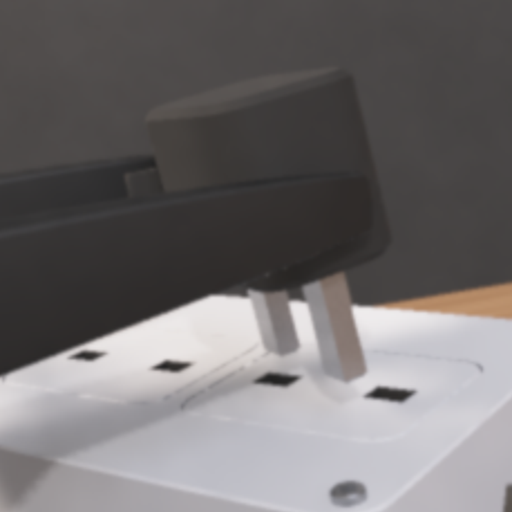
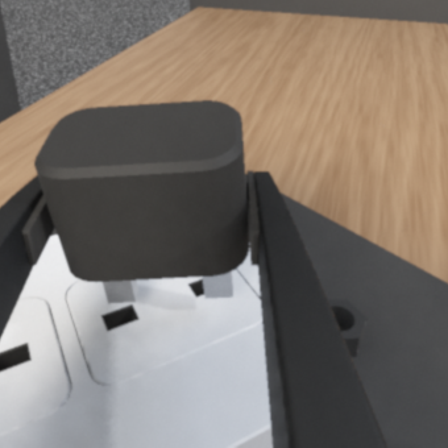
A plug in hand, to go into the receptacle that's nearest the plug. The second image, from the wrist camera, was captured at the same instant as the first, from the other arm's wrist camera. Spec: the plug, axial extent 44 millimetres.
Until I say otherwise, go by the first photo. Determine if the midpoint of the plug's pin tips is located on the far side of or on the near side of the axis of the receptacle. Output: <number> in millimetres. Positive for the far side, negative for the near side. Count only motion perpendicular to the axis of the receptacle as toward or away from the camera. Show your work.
The first photo: tip at (313, 363), receptacle at (331, 386)
The second photo: tip at (171, 294), receptacle at (164, 300)
Let g be the gap along the axis, d the offset away from the first photo's camera, and s the offset to the right in the first photo
s ≈ -2.5 mm
In the first photo it looks 4.0 mm out along the axis: 0.93 g + 0.36 d = 4.0
In the second photo it looks 1.7 mm across the axis (right is positive): -0.82 d + 0.58 s = 1.7
Solving: g = 5.8 mm, d = -3.8 mm
Final answer: -3.8
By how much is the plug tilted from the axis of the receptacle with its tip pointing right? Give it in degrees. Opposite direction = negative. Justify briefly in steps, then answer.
Tip at (313, 363)
30 mm back along its center line: (264, 179)
If it were straight, that would be at (288, 175)
The difference has a component of 23.9 px left
At about 6.66 px/mm, that's 23.9 / 6.66 = 3.6 mm
Its rear end leans asin(3.6 / 30) = 7° that way, so its tip points right
Final answer: 7
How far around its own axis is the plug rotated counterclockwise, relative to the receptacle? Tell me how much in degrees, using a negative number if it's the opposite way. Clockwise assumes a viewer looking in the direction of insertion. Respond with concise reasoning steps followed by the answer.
Across its tip, its midline runs from (302, 367) to (324, 358)
Matched to the receptacle, that would run from (306, 368) to (320, 358)
So it's rolled about 28° clockwise
Final answer: -28
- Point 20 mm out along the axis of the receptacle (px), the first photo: (317, 267)
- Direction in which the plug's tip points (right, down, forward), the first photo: [0.26, 0.91, 0.33]
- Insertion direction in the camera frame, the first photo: [0.14, 0.92, 0.36]
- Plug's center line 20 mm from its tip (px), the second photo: (159, 229)
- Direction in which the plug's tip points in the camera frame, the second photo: [0.07, 0.85, 0.52]
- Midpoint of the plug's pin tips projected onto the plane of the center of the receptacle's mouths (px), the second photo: (172, 313)
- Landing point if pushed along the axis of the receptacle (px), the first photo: (317, 397)
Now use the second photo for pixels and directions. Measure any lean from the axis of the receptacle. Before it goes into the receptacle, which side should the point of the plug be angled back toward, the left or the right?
It should be angled back toward the left.
